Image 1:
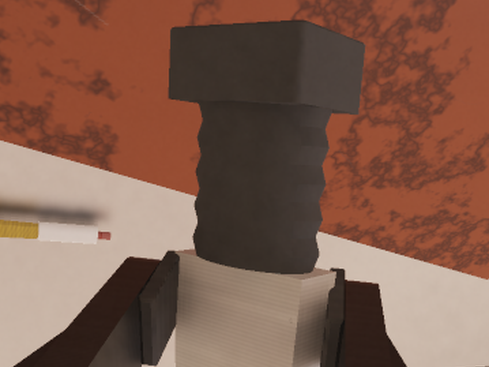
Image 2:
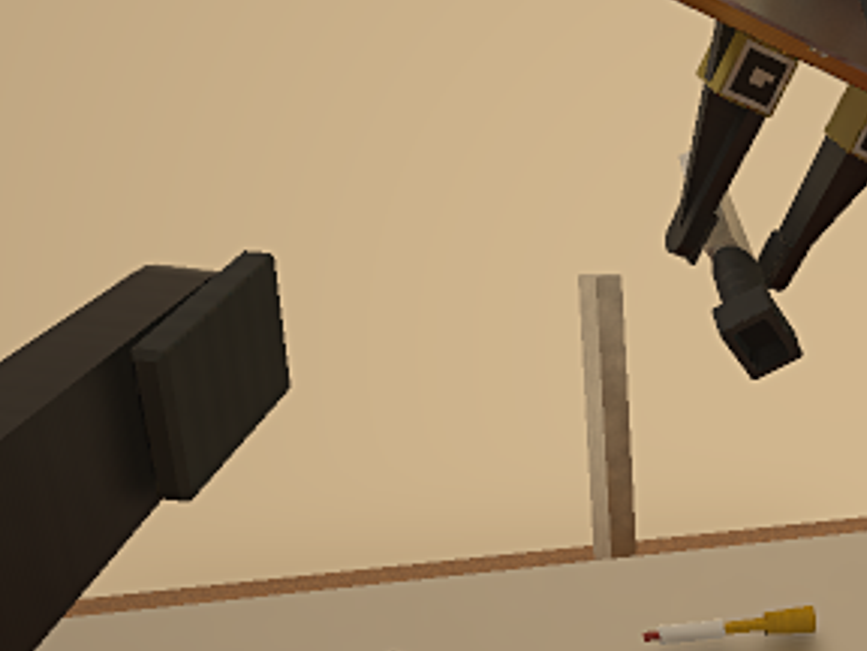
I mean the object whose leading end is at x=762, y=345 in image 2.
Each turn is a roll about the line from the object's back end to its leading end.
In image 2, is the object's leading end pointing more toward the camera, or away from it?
toward
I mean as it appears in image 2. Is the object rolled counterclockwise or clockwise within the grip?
clockwise
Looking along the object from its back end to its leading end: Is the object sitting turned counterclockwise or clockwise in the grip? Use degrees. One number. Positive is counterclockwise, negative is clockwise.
32
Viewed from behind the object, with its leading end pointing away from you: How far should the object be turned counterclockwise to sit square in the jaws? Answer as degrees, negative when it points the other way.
-32
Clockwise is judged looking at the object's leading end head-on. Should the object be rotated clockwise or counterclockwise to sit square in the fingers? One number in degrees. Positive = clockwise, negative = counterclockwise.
-32
